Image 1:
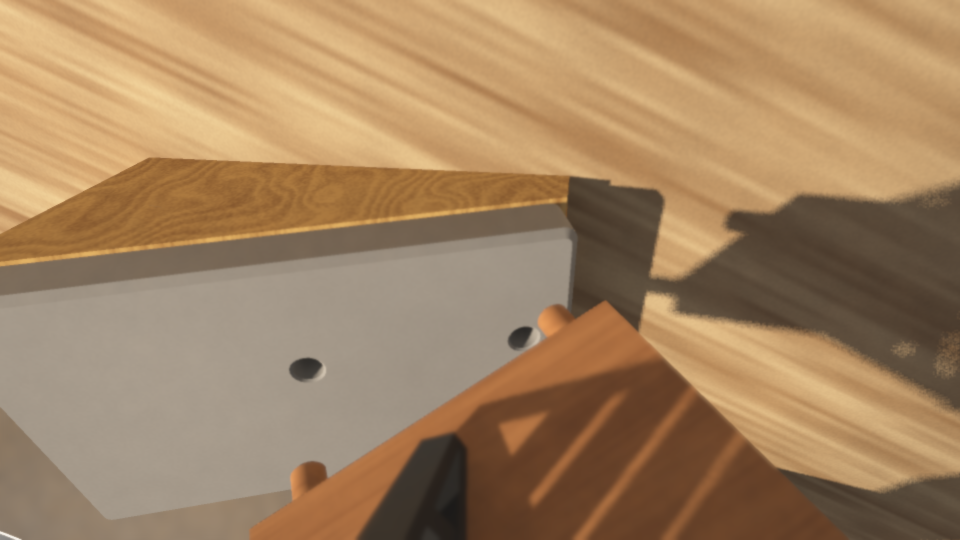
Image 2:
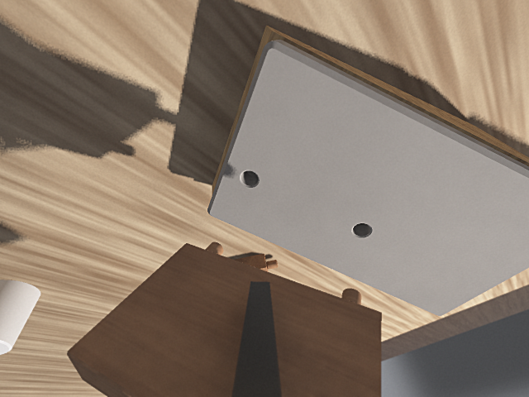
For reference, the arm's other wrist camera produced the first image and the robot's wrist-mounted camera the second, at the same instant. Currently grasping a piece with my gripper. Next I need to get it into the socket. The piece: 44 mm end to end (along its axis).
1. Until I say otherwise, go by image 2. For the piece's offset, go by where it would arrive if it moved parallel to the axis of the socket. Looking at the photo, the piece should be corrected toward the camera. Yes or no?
Yes

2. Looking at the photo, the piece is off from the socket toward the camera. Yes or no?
No

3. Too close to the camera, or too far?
Too far.

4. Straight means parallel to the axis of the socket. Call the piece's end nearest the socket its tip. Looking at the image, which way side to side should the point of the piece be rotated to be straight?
Left

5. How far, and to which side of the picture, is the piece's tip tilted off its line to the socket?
12° to the right

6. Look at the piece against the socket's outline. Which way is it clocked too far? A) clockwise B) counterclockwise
B

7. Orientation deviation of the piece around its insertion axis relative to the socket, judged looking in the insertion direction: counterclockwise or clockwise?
counterclockwise

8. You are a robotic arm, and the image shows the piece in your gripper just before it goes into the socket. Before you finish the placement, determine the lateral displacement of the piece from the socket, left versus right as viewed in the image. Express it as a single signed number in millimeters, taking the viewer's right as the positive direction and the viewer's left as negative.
-6.4 mm

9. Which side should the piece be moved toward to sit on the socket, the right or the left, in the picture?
right

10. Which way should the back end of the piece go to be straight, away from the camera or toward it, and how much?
Away from the camera, 5 degrees.
